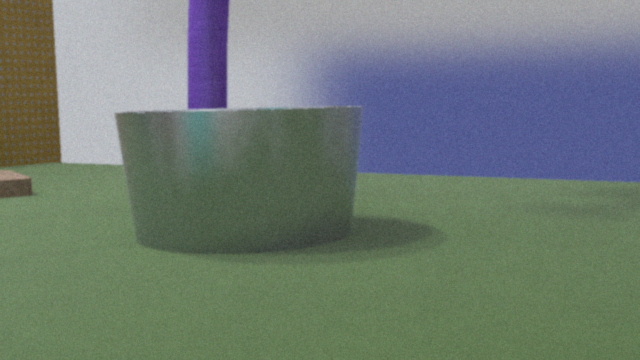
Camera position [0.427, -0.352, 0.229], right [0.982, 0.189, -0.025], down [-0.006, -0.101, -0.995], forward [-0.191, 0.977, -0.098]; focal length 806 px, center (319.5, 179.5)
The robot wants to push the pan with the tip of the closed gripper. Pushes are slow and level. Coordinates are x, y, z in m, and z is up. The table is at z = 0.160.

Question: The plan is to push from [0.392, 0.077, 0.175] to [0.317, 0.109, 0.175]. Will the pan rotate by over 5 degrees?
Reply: Yes.
